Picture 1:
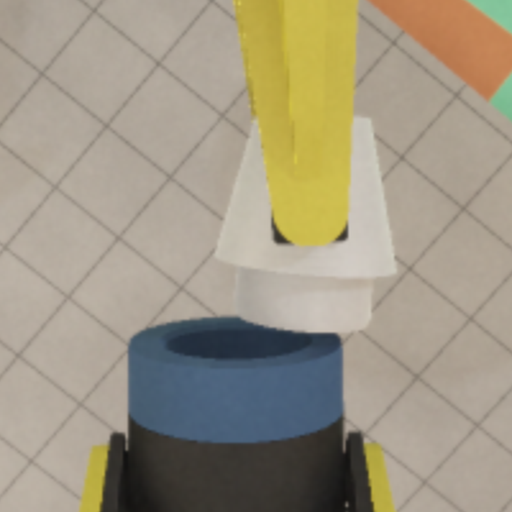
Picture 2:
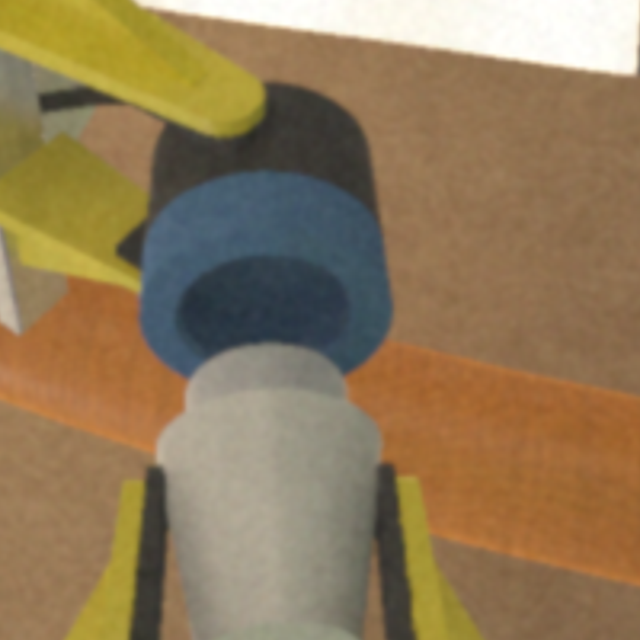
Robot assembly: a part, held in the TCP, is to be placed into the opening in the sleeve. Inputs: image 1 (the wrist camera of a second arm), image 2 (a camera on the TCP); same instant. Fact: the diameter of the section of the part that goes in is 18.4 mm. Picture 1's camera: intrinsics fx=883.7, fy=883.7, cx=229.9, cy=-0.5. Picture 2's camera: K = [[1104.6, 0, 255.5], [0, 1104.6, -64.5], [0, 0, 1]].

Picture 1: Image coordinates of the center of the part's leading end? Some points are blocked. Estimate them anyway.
[301, 318]

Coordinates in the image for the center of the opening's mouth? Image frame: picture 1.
[235, 339]

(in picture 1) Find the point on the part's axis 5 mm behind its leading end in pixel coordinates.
[303, 280]

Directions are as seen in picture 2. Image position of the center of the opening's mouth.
[266, 317]

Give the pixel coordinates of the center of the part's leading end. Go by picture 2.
[265, 387]

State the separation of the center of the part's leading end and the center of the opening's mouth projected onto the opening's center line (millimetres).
2.6 mm

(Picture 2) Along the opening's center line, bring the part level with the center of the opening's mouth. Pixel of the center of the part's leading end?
[265, 367]

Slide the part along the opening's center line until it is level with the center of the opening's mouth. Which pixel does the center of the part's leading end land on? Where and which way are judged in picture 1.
[301, 339]

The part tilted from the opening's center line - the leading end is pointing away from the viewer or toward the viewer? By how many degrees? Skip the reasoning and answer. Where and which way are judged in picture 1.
Toward, 2°

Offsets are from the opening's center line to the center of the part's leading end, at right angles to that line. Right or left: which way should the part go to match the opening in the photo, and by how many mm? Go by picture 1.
Left, 8.9 mm

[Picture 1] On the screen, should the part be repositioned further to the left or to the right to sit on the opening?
It should be repositioned further to the left.

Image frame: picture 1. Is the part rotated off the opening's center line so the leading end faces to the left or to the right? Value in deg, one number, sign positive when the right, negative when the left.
-5

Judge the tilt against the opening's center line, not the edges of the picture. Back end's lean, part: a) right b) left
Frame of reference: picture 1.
a

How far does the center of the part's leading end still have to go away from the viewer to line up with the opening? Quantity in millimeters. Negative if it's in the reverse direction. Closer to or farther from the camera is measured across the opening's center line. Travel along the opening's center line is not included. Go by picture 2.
-8.9

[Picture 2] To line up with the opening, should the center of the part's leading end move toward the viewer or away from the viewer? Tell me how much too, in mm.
Toward, 8.9 mm
